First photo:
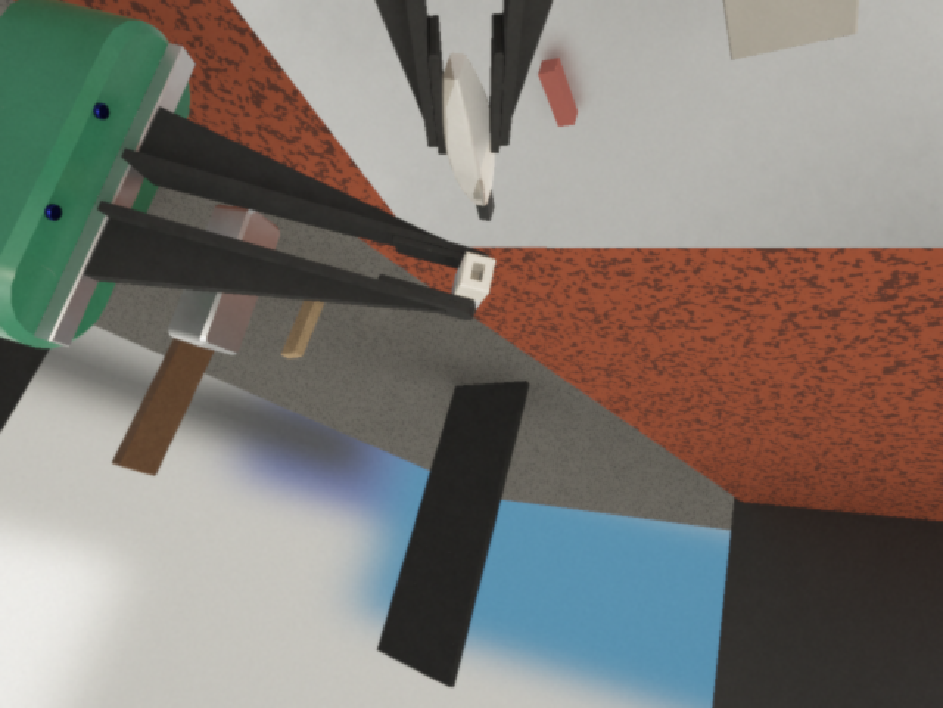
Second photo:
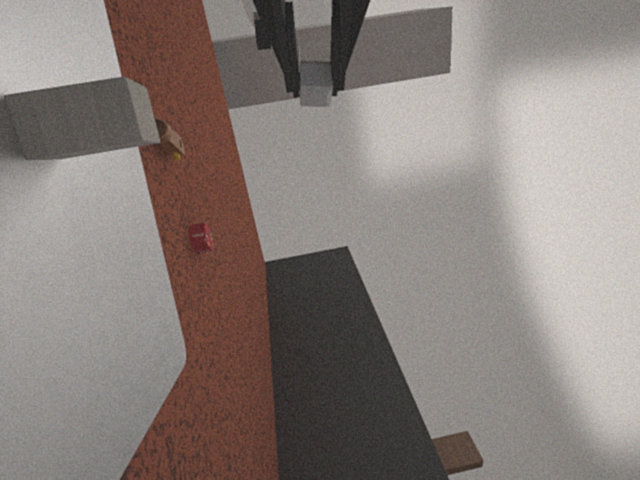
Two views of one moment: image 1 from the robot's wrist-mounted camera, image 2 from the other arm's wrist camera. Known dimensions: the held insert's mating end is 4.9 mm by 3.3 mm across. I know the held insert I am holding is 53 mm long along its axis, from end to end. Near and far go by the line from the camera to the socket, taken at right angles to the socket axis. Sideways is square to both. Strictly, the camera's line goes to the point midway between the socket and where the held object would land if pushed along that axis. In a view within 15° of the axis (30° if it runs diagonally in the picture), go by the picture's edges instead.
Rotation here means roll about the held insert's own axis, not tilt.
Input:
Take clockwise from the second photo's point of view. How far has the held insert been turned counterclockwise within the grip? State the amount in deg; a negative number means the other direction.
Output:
17
